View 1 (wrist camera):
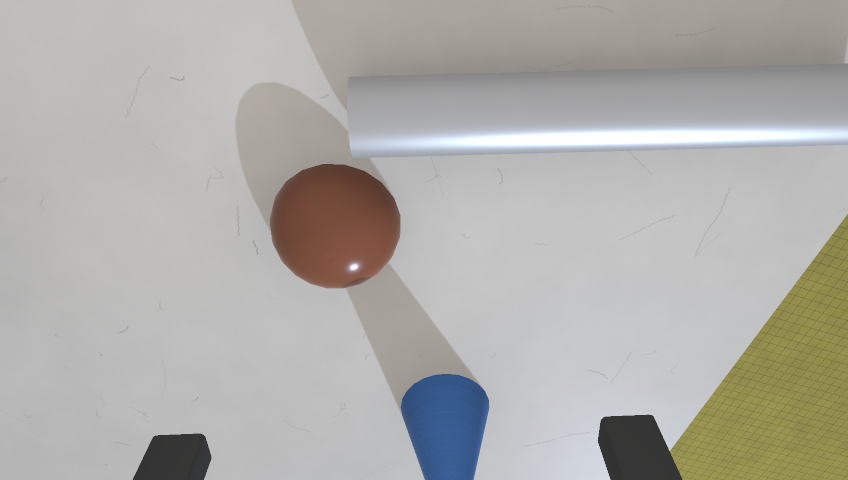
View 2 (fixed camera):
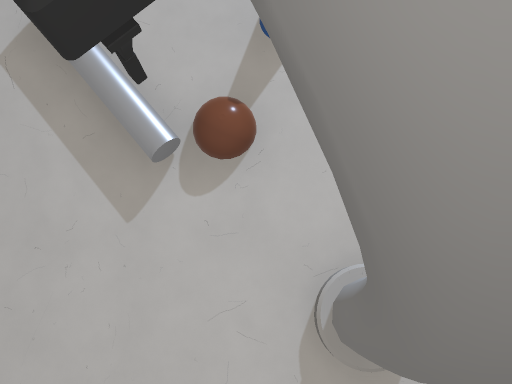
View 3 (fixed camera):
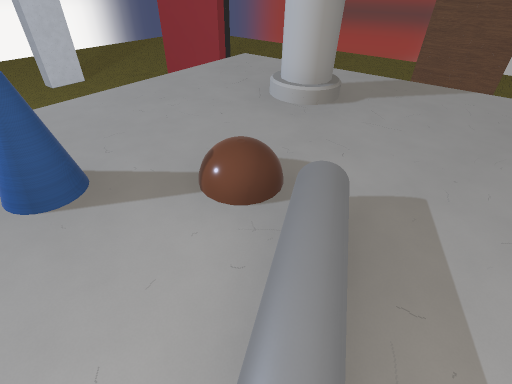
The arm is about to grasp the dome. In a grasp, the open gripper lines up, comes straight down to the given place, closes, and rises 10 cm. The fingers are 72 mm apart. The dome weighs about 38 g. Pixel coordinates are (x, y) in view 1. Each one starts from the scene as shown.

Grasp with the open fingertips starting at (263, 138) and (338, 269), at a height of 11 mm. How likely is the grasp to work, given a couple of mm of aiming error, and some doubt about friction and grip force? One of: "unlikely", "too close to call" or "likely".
unlikely

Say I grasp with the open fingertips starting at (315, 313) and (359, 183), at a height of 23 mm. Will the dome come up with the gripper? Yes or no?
No
